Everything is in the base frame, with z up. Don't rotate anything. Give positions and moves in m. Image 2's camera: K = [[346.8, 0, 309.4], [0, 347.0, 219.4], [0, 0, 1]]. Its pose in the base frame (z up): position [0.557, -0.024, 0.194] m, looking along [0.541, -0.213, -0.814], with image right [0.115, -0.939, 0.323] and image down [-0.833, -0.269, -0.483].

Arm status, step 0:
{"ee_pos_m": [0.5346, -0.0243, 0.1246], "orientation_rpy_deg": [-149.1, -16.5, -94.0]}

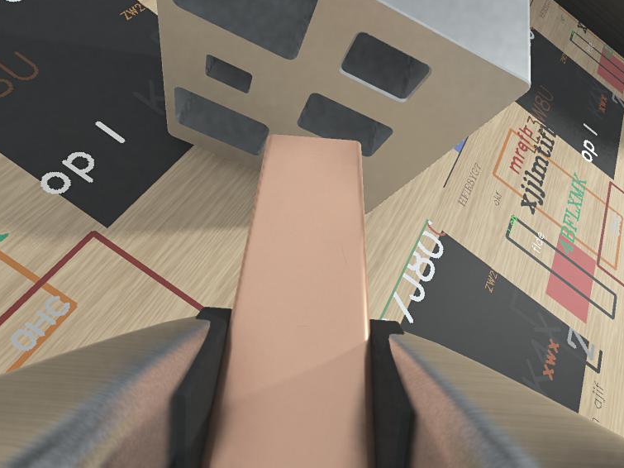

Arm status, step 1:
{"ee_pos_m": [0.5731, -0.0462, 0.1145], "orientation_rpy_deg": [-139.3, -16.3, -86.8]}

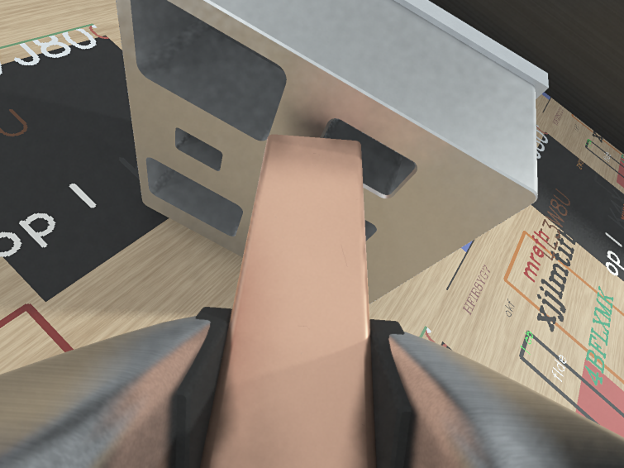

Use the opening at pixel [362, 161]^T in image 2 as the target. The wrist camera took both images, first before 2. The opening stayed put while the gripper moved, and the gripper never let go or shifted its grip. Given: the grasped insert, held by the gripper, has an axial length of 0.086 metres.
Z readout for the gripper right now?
0.1145 m
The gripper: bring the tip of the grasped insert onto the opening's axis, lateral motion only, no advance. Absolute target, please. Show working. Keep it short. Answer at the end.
Now at [0.5731, -0.0462, 0.1145]
Move by [-0.0040, -0.0142, 0.0049]
x: 0.5731 - 0.0040 = 0.5691
y: -0.0462 - 0.0142 = -0.0604
z: 0.1145 + 0.0049 = 0.1194
Answer: [0.5691, -0.0604, 0.1194]
